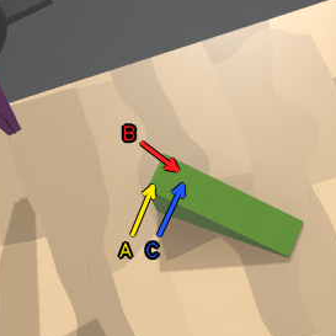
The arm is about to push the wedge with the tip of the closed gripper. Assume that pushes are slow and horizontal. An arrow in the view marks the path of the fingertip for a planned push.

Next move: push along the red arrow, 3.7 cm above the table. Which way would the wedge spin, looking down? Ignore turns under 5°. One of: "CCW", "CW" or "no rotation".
no rotation
